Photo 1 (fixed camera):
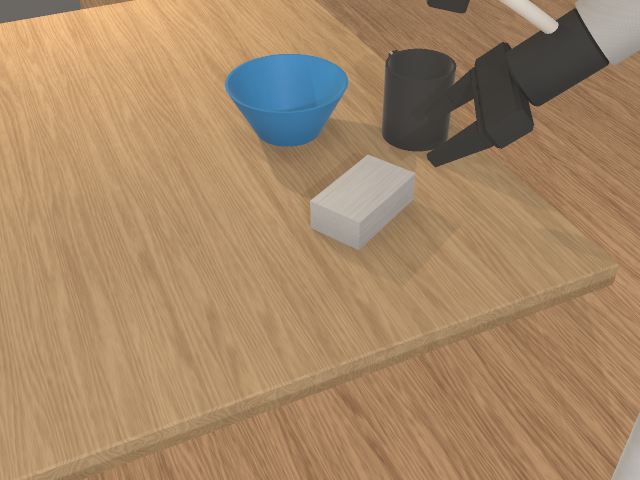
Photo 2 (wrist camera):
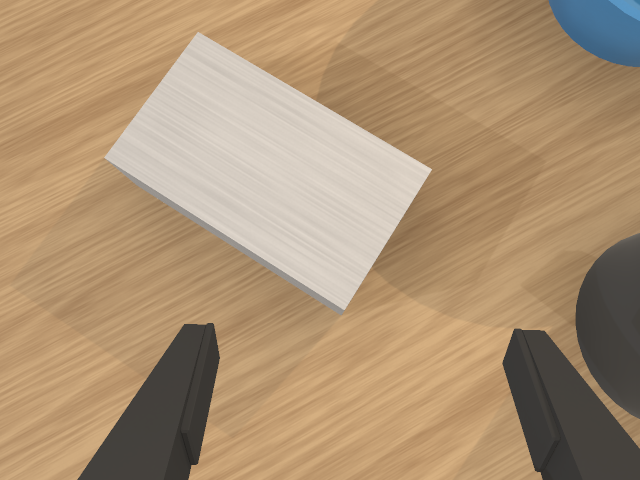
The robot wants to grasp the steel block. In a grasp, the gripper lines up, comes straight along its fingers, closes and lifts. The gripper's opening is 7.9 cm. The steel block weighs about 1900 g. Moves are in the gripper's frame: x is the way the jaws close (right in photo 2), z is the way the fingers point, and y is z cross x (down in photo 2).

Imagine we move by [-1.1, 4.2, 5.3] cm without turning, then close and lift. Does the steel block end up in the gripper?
No.

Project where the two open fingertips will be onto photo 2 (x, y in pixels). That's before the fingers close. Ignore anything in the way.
[225, 307] and [423, 311]

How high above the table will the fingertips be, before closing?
1.3 cm
